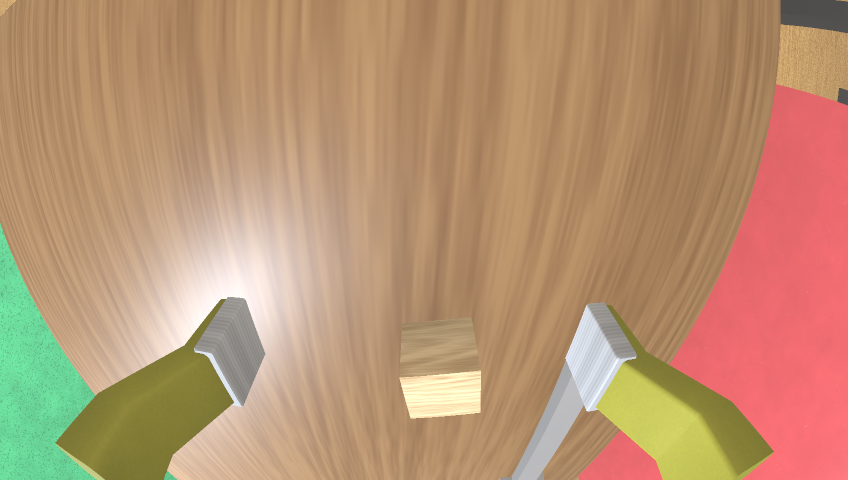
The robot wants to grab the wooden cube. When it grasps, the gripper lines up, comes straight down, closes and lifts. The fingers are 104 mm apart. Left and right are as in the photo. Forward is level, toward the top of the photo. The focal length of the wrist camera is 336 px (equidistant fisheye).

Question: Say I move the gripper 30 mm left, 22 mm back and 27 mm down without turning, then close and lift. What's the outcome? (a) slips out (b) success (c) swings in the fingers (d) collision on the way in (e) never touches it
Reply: d

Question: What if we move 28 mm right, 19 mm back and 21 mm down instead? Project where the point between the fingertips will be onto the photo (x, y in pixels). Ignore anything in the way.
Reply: (487, 331)

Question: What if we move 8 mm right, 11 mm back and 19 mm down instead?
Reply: (439, 321)

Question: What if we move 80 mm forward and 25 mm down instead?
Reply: (413, 47)
